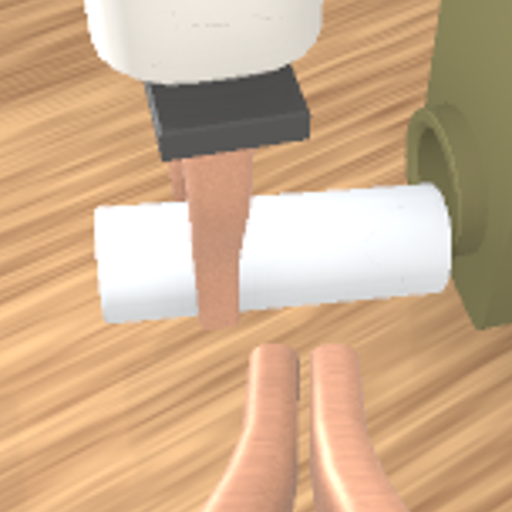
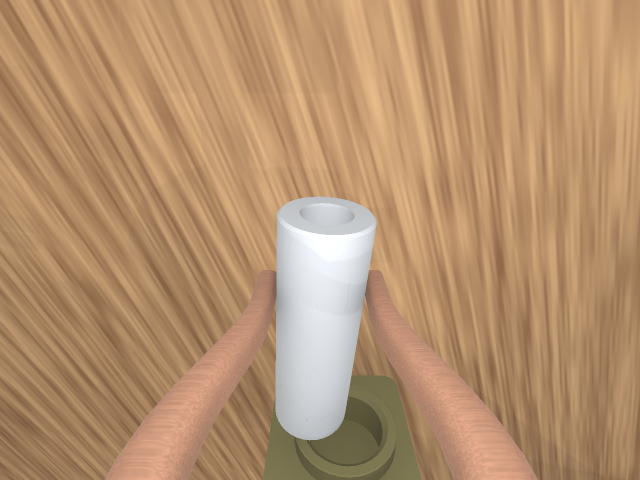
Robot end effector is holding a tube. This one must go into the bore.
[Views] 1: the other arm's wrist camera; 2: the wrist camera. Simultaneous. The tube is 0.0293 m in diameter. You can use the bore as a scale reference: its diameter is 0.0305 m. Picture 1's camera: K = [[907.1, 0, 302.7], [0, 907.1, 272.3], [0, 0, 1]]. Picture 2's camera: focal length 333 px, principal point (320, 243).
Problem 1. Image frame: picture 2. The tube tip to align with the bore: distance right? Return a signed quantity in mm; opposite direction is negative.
14

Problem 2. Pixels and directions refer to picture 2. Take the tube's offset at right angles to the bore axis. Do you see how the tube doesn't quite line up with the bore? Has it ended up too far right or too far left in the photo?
It's ended up too far left.

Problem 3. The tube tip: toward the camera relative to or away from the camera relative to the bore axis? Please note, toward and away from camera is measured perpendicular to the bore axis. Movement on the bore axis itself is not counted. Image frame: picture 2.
away

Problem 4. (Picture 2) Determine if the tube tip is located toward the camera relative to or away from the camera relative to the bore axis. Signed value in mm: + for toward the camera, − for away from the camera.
-5

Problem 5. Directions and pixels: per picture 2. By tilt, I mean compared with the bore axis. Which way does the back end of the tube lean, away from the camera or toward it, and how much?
Toward the camera, 4 degrees.

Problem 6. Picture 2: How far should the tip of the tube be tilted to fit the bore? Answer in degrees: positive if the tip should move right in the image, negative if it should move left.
+4°
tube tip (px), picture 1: (432, 238)
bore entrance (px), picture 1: (429, 184)
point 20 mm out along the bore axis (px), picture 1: (359, 197)
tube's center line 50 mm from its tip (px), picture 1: (247, 253)
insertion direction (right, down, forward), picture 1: [0.97, -0.19, 0.17]
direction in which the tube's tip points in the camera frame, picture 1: [0.98, -0.09, 0.18]
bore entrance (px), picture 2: (345, 423)
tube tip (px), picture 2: (310, 405)
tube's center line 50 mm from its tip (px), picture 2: (318, 312)
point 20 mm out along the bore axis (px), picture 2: (346, 387)
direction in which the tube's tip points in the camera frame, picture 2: [-0.07, 0.88, 0.48]
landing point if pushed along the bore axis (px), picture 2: (310, 411)
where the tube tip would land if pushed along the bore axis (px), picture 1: (445, 235)

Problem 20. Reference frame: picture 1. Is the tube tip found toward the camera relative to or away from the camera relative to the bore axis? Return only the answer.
toward

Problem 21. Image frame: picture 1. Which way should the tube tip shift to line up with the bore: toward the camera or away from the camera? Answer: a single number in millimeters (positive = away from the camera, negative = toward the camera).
5
